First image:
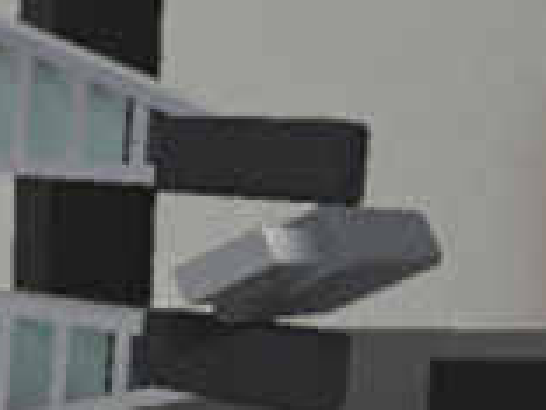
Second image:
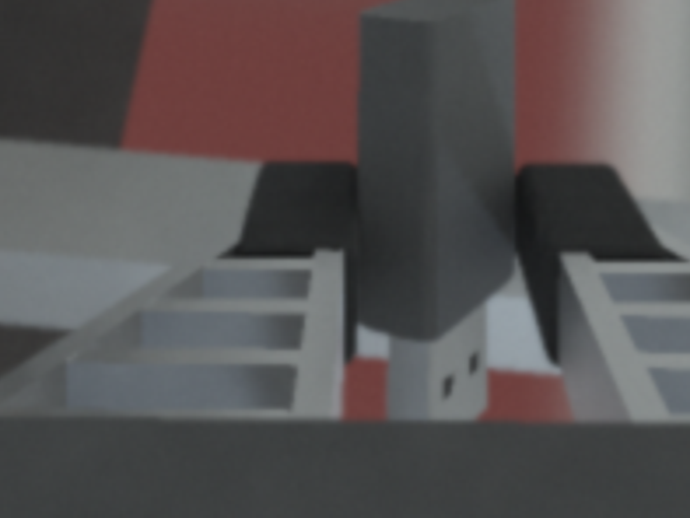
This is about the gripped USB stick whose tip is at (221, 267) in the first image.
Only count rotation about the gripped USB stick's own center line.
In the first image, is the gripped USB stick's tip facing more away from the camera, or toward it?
toward
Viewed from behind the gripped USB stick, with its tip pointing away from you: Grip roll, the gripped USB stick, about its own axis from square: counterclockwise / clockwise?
clockwise
